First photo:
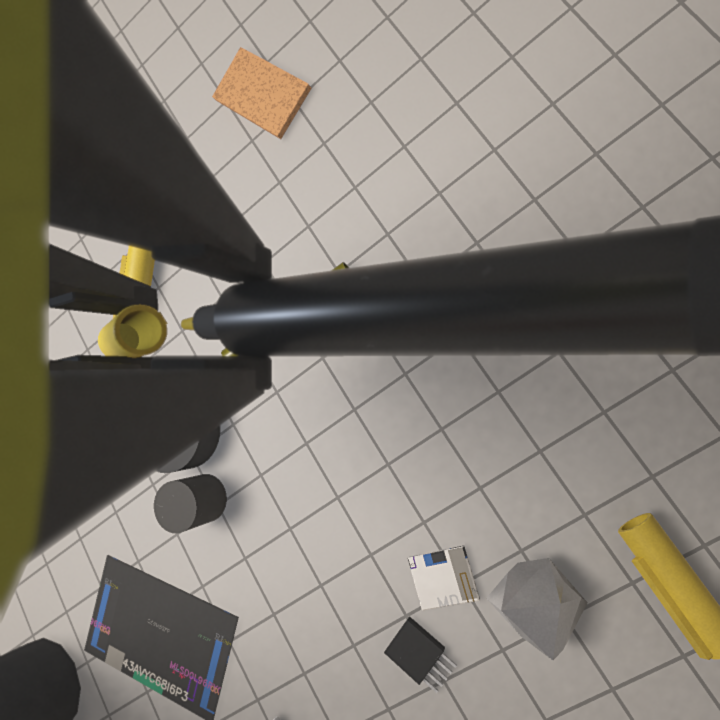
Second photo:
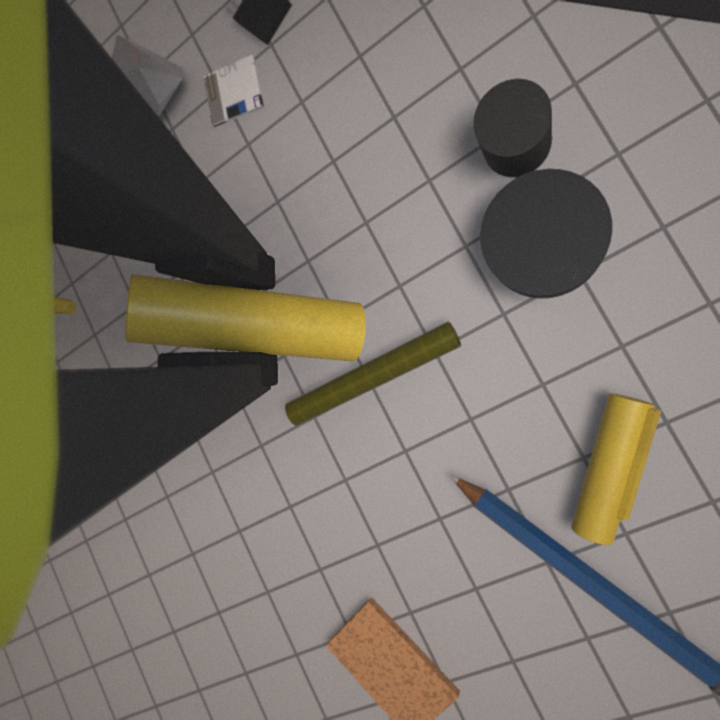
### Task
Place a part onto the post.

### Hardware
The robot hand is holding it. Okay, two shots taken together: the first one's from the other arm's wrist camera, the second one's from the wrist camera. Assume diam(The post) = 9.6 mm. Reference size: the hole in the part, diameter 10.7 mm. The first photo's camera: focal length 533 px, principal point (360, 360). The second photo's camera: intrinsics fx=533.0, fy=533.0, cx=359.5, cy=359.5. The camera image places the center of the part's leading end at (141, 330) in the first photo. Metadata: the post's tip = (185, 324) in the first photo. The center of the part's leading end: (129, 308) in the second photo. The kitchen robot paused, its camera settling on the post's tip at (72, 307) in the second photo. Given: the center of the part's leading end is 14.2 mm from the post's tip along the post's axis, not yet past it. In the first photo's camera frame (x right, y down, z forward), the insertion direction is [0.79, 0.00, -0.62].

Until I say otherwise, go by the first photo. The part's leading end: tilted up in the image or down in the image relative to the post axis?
up
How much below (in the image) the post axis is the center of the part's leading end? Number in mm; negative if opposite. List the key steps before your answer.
Leading end at (141, 330), post at (185, 324)
Gap along the axis ≈ 14.2 mm
Pushed straight on, it lands at (170, 328)
Its miss has a component of 2.9 px down in the image
Scale that way ≈ 3.88 px/mm
Offset = 2.9 / 3.88 = 0.7 mm
Answer: 0.7
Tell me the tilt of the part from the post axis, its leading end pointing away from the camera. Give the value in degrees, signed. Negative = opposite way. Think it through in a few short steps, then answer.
Leading end at (141, 330)
30 mm back along its center line: (126, 337)
If it were straight, that would be at (88, 333)
The difference has a component of 33.9 px farther from the camera
At about 3.15 px/mm, that's 33.9 / 3.15 = 10.8 mm
Its back end leans asin(10.8 / 30) = 21° that way, so its leading end points closer to the camera
Answer: -21
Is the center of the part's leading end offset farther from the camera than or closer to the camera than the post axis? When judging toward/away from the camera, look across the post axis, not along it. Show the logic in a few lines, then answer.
The first photo: leading end at (141, 330), post at (185, 324)
The second photo: leading end at (129, 308), post at (72, 307)
Let g be the gap along the axis, d the offset away from the first photo's camera, and s the offset downward in the first photo
s ≈ 0.7 mm
In the first photo it looks 11.6 mm out along the axis: 0.56 g - 0.83 d = 11.6
In the second photo it looks 10.1 mm out along the axis: 0.87 g + 0.5 d + 0.06 s = 10.1
Solving: g = 14.1 mm, d = -4.5 mm
Answer: closer
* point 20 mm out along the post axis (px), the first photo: (144, 327)
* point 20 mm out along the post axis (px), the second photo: (164, 318)
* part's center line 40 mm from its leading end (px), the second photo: (317, 328)
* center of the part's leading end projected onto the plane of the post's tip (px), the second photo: (61, 299)
